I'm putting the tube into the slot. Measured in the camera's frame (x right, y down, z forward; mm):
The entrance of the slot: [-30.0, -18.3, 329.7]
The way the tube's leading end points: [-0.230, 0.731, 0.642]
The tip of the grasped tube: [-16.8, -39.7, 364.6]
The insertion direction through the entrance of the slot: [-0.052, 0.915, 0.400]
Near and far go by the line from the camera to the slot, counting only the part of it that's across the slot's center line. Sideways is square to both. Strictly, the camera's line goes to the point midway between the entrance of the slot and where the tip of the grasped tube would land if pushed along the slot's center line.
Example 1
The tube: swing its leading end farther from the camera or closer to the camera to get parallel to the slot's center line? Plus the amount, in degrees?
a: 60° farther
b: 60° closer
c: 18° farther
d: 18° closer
d
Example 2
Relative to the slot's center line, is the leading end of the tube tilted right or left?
left
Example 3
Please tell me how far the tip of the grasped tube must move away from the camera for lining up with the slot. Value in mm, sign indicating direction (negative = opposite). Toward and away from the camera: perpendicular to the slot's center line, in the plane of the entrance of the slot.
-39.9
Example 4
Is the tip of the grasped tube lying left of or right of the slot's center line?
right
